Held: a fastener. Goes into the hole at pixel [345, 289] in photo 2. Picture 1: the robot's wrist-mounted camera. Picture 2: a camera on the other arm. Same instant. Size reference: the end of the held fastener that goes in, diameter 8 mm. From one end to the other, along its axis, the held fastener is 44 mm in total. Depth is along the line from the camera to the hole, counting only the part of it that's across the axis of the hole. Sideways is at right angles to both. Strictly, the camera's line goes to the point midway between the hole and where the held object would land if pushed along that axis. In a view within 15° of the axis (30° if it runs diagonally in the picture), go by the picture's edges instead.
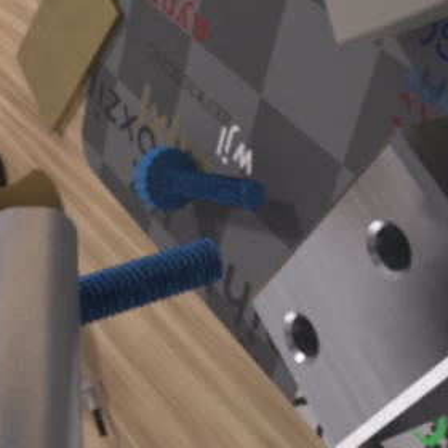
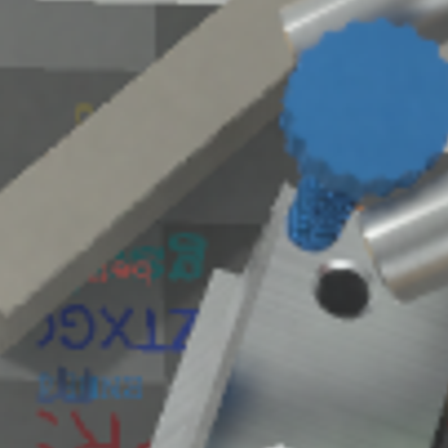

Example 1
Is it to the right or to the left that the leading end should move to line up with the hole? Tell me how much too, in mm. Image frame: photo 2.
9 mm right
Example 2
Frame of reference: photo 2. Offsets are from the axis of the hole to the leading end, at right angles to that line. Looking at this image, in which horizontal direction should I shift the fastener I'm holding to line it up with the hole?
To the right.
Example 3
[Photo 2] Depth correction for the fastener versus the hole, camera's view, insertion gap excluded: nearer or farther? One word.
farther
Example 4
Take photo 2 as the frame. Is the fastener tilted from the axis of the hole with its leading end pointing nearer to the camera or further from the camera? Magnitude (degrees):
11.1° further
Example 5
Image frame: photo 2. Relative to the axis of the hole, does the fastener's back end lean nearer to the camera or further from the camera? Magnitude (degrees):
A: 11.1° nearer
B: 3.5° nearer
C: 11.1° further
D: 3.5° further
A
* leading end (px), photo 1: [212, 259]
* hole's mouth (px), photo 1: [388, 249]
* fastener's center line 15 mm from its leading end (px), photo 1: [132, 284]
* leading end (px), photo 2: [313, 225]
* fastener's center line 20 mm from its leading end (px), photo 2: [337, 175]
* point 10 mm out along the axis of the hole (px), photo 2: [363, 259]
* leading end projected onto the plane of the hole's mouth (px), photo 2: [269, 311]
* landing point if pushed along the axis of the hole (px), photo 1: [335, 225]
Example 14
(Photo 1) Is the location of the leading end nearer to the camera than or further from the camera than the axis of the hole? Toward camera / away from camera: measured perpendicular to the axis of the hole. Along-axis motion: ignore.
further
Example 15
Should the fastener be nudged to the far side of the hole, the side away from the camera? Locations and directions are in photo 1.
No
